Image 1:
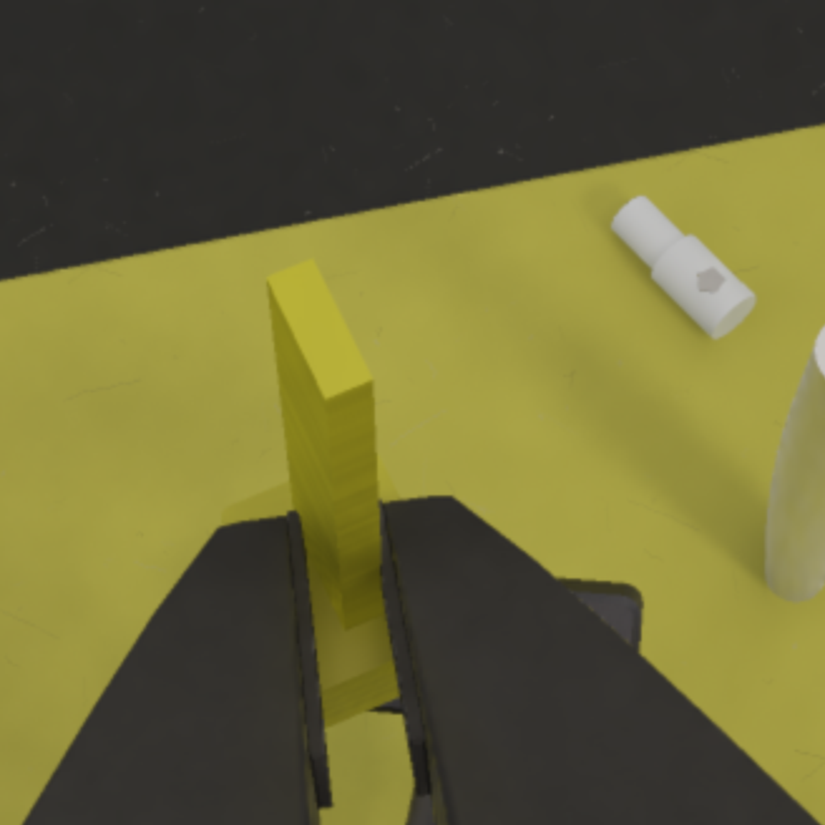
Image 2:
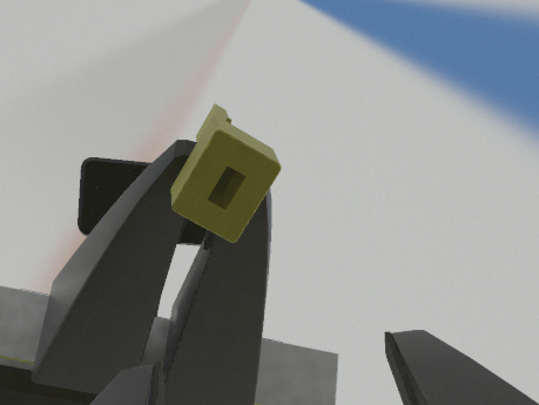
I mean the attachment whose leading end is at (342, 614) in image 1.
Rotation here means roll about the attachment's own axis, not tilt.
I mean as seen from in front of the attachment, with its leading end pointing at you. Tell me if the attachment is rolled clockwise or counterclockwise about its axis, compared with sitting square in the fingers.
clockwise
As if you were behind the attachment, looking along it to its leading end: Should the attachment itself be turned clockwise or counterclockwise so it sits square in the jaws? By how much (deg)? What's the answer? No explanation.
17° clockwise
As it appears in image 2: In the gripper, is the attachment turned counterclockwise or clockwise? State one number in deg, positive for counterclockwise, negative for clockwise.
-17
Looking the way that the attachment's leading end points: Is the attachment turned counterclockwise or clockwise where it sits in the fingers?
counterclockwise
